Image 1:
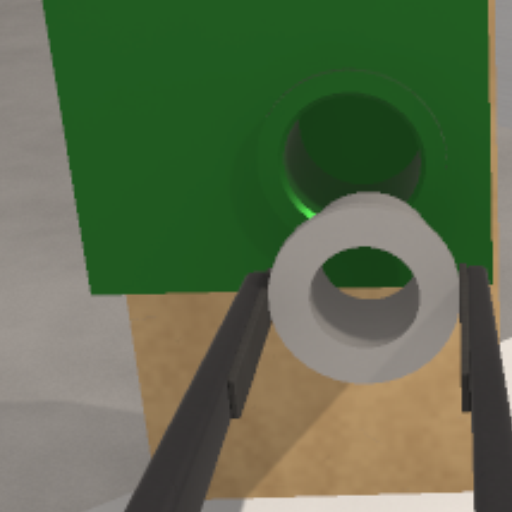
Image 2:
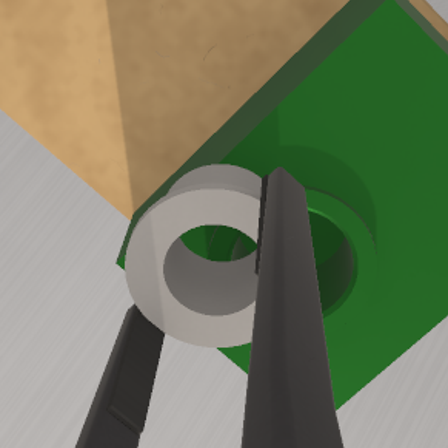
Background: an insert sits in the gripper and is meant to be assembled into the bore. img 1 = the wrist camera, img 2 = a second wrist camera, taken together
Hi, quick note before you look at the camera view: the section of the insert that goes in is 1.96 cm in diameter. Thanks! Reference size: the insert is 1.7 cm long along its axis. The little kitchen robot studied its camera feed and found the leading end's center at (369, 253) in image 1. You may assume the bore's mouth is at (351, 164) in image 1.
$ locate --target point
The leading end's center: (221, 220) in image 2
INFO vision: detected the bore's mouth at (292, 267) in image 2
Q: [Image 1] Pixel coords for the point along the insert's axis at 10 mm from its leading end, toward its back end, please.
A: (366, 278)
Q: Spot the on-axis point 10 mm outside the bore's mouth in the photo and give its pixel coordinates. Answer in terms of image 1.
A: (346, 187)
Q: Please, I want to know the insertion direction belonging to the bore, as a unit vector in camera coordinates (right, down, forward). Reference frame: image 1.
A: [-0.01, -0.38, 0.93]
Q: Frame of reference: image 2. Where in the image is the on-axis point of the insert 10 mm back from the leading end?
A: (218, 249)
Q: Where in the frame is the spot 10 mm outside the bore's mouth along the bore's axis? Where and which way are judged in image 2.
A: (292, 295)
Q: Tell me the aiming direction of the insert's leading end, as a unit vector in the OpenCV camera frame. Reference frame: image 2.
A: [-0.02, -0.42, 0.91]
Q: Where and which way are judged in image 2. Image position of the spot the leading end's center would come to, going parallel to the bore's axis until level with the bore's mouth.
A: (222, 218)
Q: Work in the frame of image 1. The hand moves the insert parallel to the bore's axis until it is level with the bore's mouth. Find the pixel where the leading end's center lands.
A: (369, 251)
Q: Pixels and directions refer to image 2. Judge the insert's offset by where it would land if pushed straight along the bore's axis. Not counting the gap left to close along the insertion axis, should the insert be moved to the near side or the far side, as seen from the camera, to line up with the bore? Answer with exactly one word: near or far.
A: far
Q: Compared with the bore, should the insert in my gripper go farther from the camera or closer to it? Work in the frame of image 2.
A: It should go farther from the camera.
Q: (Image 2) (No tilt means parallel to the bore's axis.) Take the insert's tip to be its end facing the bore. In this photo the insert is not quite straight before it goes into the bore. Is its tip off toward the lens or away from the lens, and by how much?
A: Toward the lens, 3°
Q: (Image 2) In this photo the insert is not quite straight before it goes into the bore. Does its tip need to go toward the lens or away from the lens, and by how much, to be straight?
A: Away from the lens, 3°
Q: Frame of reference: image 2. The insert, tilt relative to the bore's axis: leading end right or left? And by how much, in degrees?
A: 0°
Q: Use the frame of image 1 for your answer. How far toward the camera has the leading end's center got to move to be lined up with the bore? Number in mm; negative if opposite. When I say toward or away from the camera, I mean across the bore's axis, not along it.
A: +13
